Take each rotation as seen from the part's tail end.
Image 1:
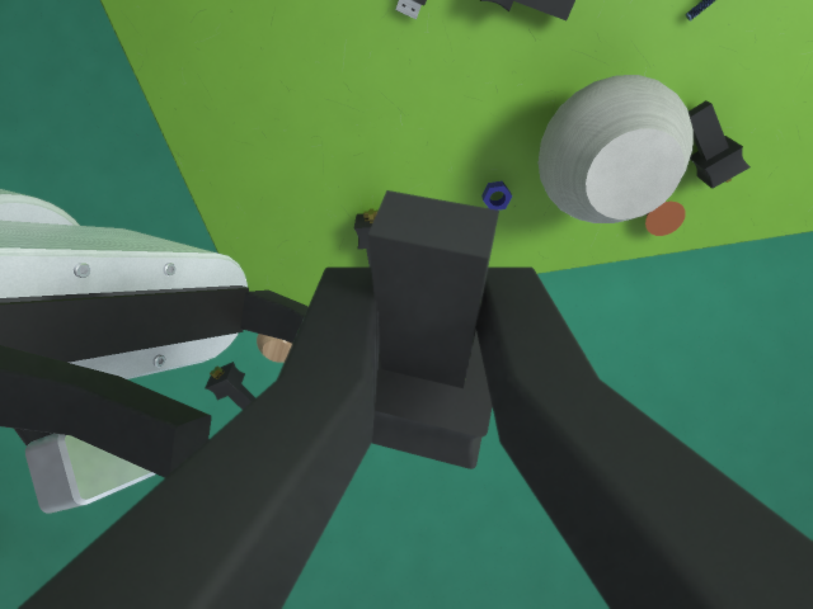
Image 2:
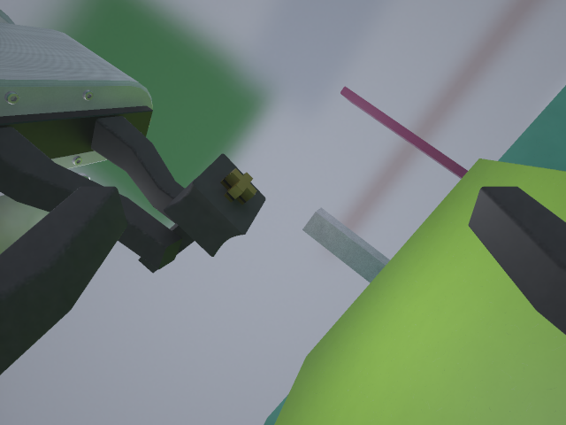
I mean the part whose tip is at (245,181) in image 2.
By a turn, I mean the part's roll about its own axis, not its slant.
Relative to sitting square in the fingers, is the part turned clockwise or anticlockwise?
clockwise
